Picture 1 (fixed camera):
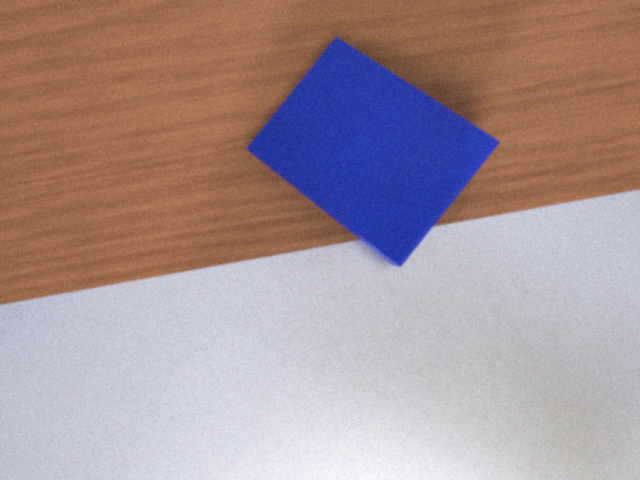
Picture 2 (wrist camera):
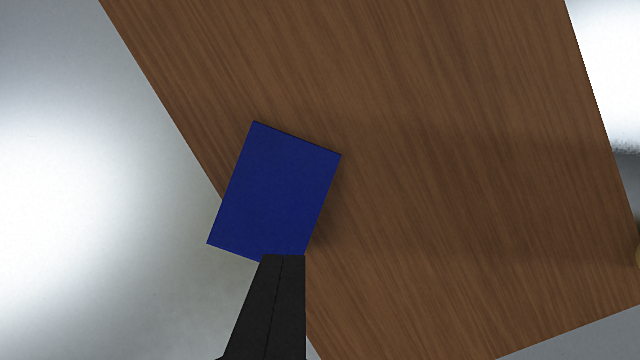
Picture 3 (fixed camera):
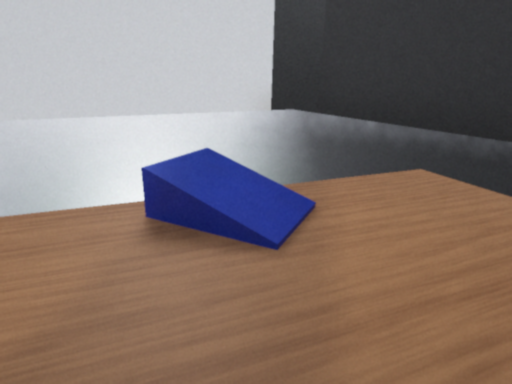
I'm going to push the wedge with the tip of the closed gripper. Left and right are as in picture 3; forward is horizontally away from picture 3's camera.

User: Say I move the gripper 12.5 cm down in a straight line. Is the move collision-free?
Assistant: Yes
